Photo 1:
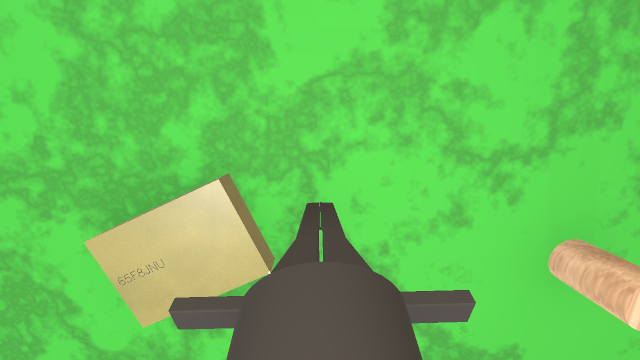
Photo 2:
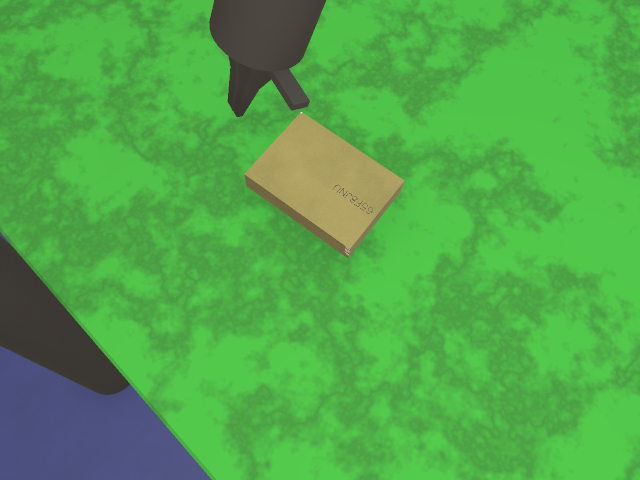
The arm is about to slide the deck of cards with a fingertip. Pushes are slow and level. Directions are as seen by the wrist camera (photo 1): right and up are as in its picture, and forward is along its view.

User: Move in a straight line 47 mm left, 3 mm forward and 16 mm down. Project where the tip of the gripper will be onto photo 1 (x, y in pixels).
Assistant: [237, 233]

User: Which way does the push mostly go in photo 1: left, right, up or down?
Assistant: left

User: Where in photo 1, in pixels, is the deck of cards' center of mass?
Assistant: [185, 251]

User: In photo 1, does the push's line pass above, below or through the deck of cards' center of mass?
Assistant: Through it

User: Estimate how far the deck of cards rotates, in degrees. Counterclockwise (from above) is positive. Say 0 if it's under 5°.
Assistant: 0
